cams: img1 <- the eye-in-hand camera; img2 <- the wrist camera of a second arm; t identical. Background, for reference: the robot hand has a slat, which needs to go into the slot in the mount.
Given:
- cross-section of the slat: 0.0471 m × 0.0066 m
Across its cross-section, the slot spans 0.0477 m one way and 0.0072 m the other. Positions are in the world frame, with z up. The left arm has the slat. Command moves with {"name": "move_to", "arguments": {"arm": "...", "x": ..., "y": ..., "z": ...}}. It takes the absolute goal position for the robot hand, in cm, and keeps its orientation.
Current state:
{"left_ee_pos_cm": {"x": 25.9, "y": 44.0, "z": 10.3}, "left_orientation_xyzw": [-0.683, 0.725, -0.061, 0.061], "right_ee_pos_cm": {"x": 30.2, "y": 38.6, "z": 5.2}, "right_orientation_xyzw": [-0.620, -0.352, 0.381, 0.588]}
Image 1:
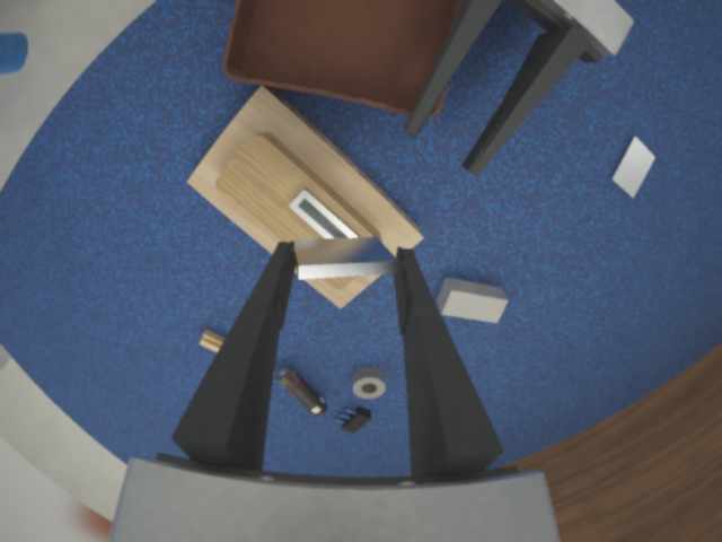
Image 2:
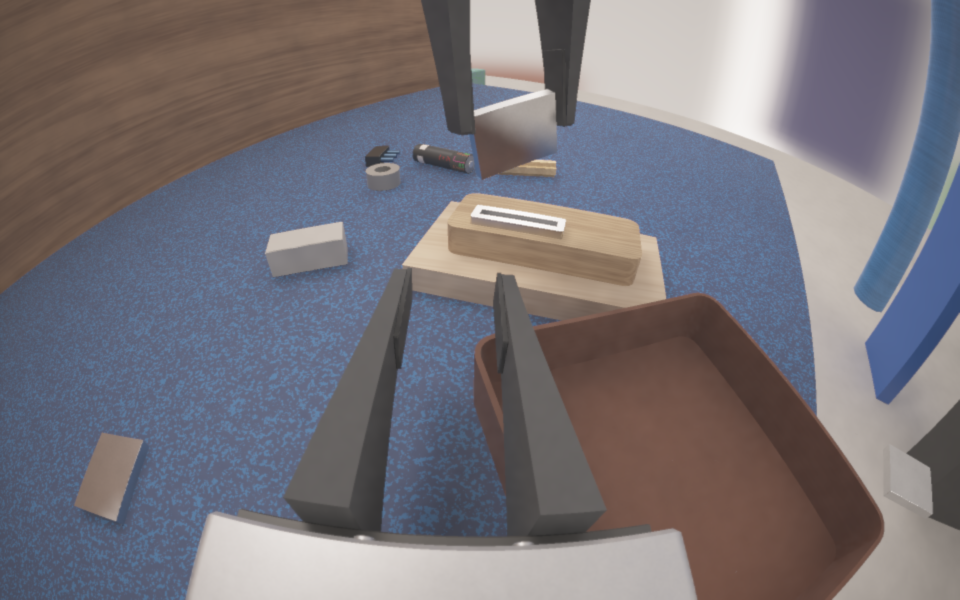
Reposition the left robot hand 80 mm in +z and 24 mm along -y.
{"name": "move_to", "arguments": {"arm": "left", "x": 25.9, "y": 41.6, "z": 18.3}}
